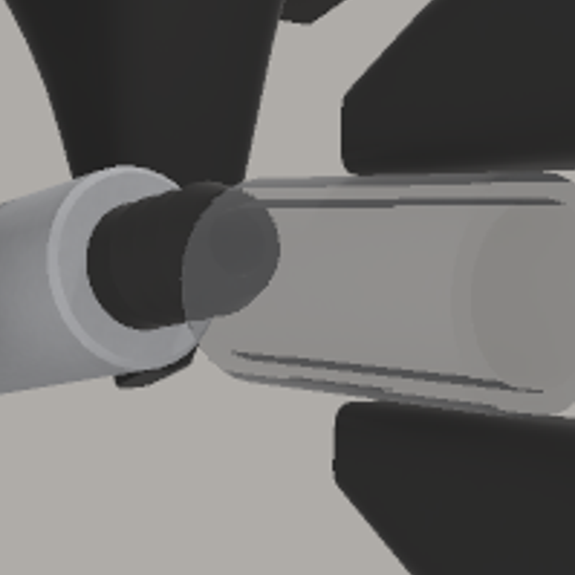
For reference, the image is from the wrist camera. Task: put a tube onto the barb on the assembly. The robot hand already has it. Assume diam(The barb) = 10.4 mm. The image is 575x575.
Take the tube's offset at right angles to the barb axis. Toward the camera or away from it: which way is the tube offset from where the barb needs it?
Toward
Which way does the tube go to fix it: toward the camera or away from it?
Away from the camera, 7 mm.
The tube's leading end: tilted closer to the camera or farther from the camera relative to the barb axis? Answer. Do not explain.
Farther
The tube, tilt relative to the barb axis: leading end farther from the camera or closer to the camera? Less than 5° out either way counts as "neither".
neither
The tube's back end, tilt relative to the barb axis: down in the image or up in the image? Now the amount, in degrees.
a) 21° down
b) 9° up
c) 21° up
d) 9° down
d
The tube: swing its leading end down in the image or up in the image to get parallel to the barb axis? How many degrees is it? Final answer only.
Down, 9°
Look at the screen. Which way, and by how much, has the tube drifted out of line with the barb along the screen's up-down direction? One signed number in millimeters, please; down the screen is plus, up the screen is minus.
+3 mm
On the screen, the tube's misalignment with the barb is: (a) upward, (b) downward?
(b) downward
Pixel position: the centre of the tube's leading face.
(264, 280)
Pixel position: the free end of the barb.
(237, 242)
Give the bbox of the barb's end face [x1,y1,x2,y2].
[193, 189, 279, 296]
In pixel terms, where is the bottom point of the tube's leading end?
(277, 379)
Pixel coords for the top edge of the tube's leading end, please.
(250, 179)
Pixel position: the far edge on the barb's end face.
(277, 233)
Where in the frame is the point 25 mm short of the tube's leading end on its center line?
(539, 295)
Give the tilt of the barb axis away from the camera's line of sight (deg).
39°
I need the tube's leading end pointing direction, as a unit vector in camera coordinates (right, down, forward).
[-0.68, -0.01, 0.73]
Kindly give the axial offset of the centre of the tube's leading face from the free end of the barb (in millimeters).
11 mm
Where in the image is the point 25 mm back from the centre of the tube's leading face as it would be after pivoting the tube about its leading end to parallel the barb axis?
(545, 219)
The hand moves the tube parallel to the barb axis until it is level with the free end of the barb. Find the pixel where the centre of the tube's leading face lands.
(172, 300)
